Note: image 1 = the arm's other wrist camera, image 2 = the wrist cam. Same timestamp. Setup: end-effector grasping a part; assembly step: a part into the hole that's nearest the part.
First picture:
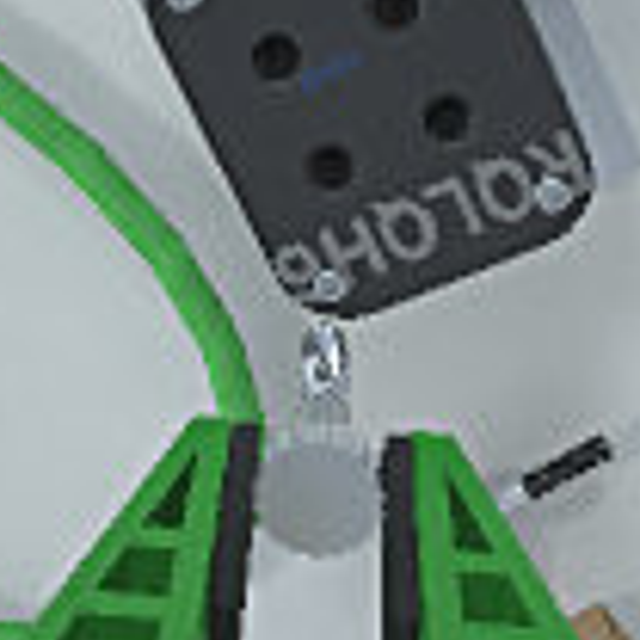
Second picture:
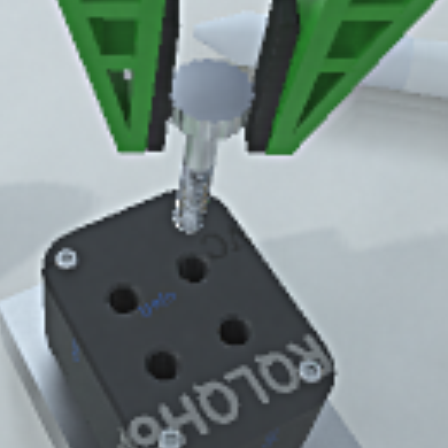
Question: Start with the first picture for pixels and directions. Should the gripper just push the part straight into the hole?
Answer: Yes. It's lined up and straight, so guide it straight in.
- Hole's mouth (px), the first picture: (331, 170)
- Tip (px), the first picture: (325, 342)
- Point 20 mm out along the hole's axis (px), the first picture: (328, 239)
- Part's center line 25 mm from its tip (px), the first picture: (319, 495)
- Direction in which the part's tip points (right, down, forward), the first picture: [0.11, -0.25, 0.96]
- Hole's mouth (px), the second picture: (163, 364)
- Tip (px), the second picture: (188, 220)
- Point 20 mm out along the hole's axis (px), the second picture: (173, 306)
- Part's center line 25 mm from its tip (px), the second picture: (210, 93)
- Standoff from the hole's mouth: 43.2 mm
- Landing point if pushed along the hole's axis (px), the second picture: (164, 364)
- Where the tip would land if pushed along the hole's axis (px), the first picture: (332, 170)
